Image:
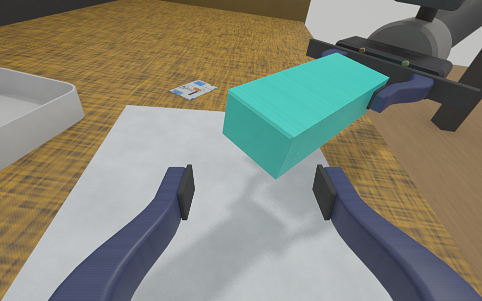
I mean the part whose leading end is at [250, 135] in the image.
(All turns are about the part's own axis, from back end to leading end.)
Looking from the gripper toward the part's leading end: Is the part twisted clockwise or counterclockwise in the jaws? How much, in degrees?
Counterclockwise, 7°
